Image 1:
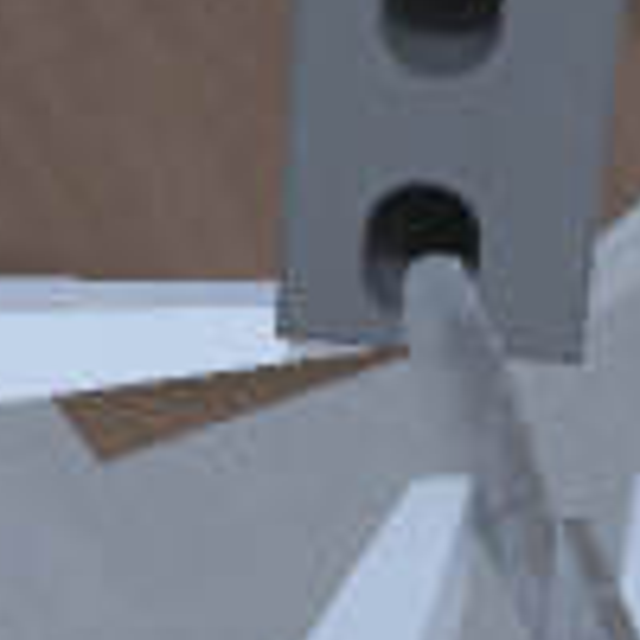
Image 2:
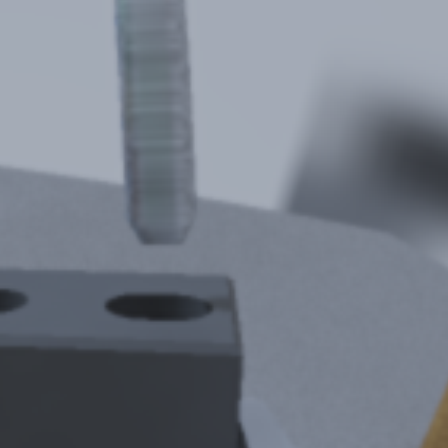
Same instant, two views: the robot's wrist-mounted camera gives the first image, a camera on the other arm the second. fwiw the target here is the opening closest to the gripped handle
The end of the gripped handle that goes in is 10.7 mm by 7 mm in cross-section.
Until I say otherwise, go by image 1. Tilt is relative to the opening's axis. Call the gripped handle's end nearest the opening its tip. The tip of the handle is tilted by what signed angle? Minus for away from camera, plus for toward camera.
-4°
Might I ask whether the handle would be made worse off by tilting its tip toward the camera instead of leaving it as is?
No
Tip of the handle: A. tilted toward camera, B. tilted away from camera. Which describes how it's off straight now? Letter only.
B
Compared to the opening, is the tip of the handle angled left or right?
Left.
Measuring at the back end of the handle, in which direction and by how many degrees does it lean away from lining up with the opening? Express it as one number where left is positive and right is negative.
-9°
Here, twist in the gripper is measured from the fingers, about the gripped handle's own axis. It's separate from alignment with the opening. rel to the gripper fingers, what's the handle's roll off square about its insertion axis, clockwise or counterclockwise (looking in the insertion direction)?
clockwise
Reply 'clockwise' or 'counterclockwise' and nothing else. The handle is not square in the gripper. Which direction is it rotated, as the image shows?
clockwise
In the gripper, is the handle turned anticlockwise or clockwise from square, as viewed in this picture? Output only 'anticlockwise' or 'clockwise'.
clockwise
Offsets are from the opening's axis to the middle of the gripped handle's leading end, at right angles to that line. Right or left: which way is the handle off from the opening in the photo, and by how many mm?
Right, 1.6 mm
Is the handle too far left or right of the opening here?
right
